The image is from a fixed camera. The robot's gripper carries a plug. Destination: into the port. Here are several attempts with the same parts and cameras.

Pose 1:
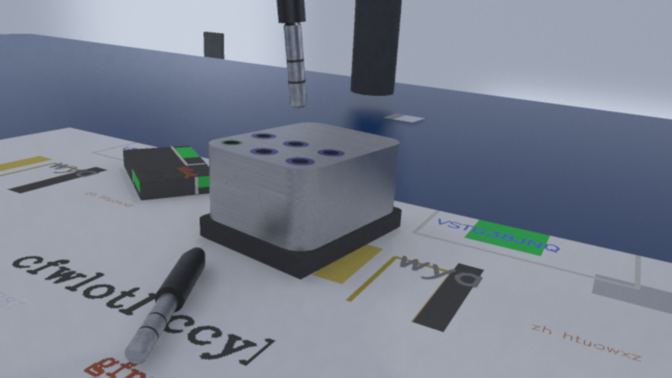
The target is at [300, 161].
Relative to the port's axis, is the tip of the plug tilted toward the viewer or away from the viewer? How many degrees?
Away, 2°
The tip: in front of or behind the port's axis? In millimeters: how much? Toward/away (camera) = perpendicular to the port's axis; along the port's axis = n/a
Behind, 2.7 mm
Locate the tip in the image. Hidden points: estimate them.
[298, 106]
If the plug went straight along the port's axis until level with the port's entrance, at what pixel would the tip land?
[297, 159]
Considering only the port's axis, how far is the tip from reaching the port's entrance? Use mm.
20.0 mm

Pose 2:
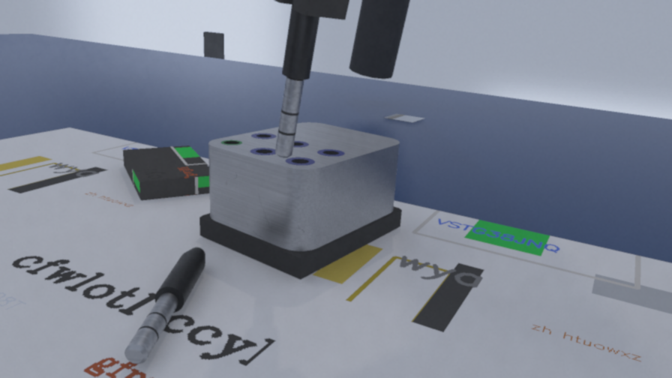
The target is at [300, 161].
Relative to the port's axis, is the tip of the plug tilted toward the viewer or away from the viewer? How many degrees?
Away, 7°
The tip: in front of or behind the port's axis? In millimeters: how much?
In front, 3.6 mm
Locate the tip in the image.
[283, 155]
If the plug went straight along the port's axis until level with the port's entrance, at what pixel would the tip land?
[283, 163]
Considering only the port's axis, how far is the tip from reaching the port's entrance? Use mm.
3.0 mm

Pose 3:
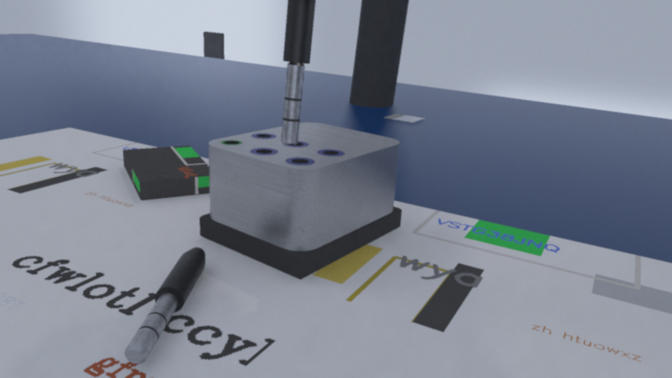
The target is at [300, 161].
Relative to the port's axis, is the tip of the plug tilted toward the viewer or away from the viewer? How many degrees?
Toward, 3°
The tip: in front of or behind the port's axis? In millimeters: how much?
Behind, 0.6 mm
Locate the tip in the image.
[289, 144]
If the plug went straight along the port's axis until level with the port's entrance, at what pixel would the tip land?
[288, 160]
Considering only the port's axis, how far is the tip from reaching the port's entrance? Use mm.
6.3 mm

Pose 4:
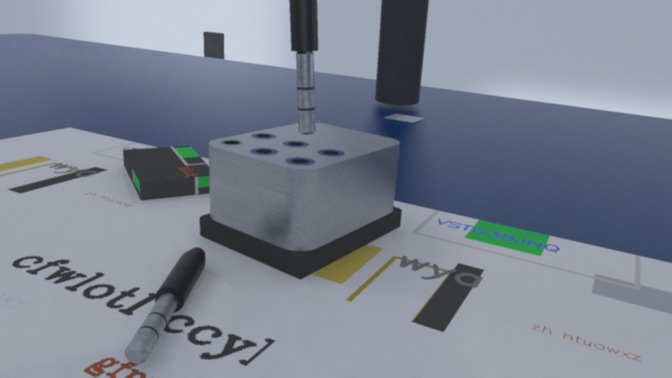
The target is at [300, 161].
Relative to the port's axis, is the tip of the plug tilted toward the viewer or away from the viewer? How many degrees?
Away, 1°
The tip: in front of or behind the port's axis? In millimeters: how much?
Behind, 1.2 mm
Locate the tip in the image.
[307, 133]
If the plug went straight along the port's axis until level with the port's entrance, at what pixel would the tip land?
[306, 160]
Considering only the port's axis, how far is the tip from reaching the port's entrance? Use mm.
10.6 mm

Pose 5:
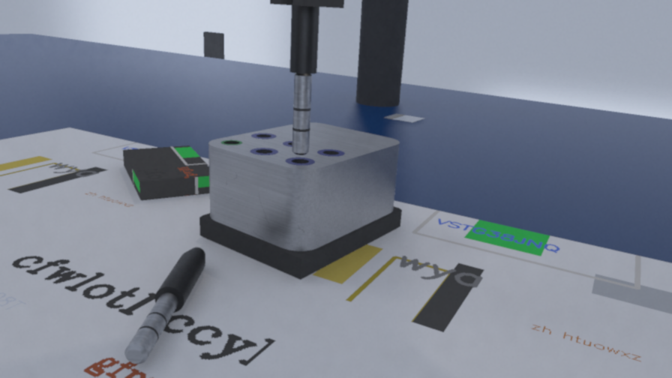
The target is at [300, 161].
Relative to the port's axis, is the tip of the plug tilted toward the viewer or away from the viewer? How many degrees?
0°
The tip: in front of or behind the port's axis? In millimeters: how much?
0.0 mm
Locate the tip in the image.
[300, 153]
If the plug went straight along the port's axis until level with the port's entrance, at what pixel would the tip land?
[300, 161]
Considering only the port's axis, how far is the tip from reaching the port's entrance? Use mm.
3.0 mm

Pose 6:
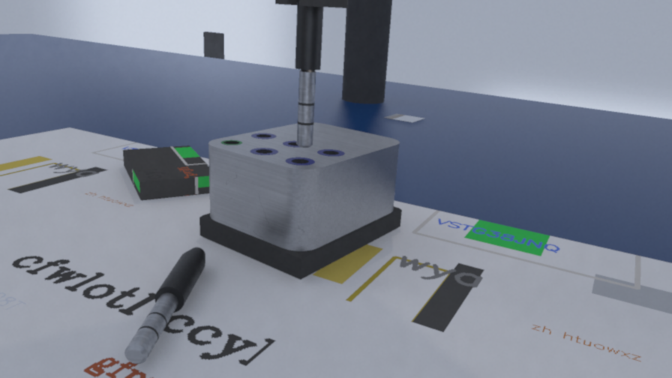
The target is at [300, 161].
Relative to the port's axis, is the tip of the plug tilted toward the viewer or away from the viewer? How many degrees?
0°
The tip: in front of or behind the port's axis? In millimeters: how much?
Behind, 10.9 mm
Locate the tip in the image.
[304, 146]
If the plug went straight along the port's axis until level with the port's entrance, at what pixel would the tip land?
[304, 153]
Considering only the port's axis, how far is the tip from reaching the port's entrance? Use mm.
3.1 mm

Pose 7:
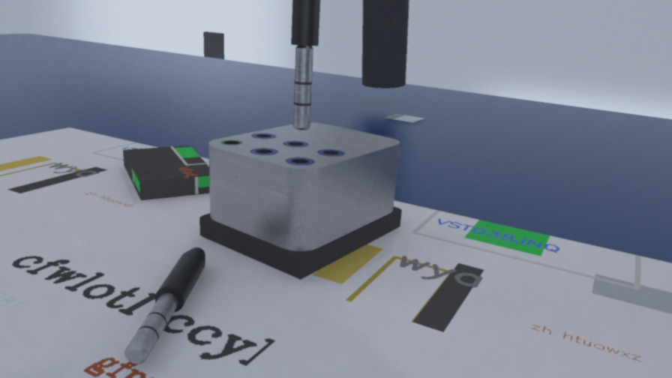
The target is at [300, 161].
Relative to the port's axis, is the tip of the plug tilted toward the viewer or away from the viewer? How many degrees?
0°
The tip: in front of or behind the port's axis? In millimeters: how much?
0.0 mm
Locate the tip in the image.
[301, 129]
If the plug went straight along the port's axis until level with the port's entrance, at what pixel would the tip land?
[300, 161]
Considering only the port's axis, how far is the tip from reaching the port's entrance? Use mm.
12.4 mm

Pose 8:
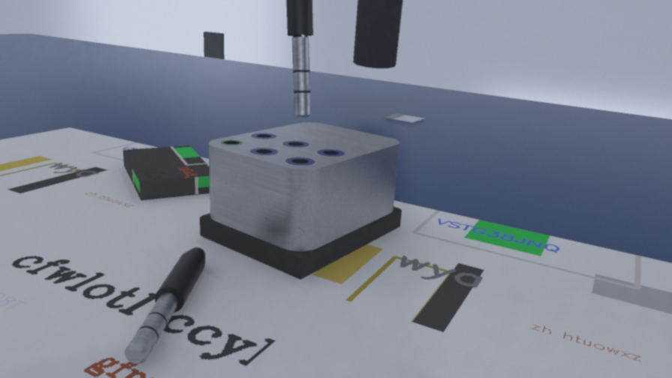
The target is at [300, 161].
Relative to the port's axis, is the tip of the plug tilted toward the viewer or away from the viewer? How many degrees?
Toward, 8°
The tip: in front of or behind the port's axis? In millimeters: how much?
Behind, 7.1 mm
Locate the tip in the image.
[302, 117]
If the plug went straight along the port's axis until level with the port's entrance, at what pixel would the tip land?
[301, 156]
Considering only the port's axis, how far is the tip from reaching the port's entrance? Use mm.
15.5 mm
